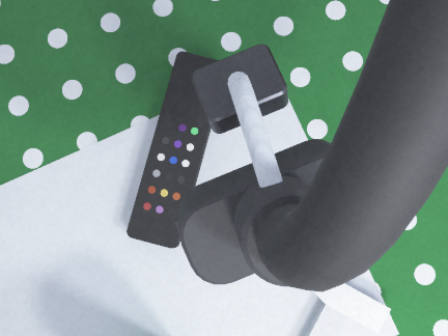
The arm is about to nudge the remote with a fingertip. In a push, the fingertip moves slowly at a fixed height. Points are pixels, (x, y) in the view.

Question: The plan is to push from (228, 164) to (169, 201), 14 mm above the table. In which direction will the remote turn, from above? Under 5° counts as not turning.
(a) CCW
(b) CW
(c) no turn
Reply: b
